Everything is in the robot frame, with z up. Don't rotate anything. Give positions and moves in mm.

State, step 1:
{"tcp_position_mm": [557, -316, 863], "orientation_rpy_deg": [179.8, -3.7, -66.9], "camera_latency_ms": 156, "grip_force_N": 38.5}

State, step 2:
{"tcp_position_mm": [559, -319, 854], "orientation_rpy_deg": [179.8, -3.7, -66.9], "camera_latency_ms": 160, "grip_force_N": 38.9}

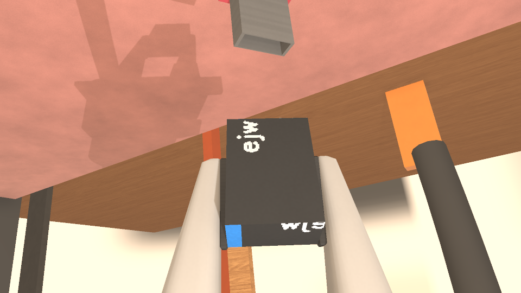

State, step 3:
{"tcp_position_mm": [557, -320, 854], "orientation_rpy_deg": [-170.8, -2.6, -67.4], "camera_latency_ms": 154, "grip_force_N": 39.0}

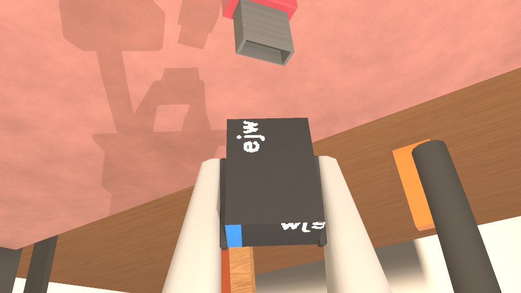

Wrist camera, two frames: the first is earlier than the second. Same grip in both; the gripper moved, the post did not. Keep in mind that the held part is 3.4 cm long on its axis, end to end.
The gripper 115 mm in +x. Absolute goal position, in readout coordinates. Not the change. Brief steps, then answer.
Now at [557, -320, 854]
Move by [115, 0, 0]
x: 557 + 115 = 672
y: -320 + 0 = -320
z: 854 + 0 = 854
Answer: [672, -320, 854]
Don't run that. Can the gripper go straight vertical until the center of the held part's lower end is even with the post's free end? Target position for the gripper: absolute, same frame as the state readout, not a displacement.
[557, -320, 826]
